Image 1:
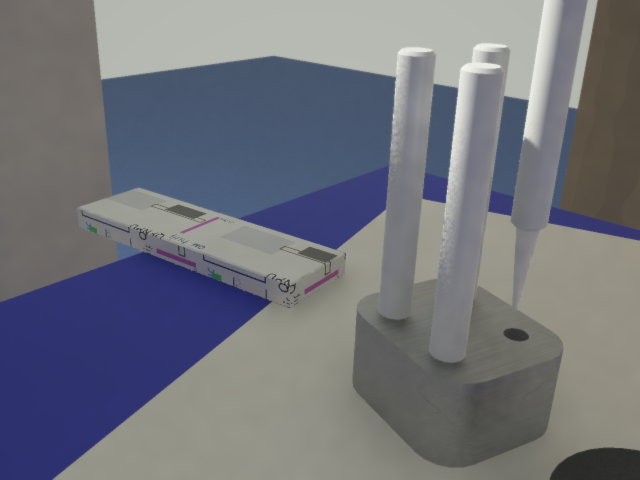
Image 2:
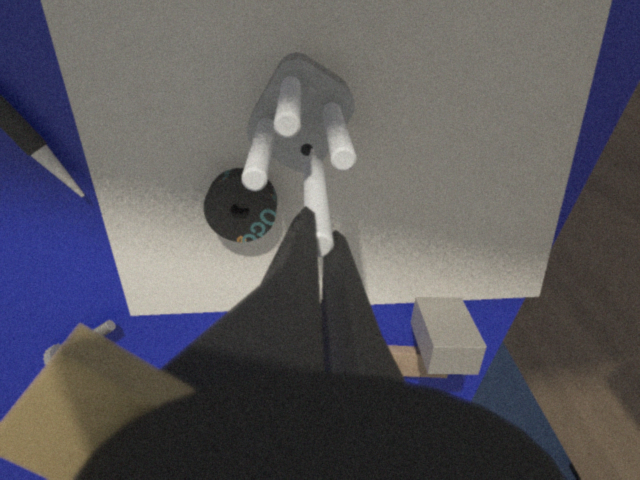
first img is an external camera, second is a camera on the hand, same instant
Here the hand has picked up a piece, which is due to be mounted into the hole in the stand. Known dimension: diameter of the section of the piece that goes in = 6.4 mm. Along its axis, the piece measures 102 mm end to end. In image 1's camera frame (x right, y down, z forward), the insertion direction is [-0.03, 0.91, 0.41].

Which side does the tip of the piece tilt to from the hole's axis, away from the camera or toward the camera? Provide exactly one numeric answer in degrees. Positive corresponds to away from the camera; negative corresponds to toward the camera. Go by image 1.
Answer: 0

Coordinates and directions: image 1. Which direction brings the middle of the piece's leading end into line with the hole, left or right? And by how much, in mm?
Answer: 2 mm right

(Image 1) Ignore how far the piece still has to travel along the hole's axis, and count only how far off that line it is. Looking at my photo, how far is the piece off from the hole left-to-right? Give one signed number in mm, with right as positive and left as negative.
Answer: -2 mm

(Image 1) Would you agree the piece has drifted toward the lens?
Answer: No

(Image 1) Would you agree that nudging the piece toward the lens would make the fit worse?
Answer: No
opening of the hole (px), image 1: (516, 334)
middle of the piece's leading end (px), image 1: (514, 310)
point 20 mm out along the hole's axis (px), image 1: (526, 271)
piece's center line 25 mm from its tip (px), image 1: (527, 228)
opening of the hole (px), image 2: (306, 149)
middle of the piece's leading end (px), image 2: (312, 149)
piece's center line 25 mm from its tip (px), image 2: (313, 165)
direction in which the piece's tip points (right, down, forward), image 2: [-0.04, -0.47, 0.88]
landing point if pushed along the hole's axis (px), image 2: (311, 146)
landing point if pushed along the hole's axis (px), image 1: (511, 328)

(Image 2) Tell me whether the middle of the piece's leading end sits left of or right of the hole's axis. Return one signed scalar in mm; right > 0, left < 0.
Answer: 3

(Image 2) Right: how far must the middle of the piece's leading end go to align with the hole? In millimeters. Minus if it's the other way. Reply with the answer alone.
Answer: -3
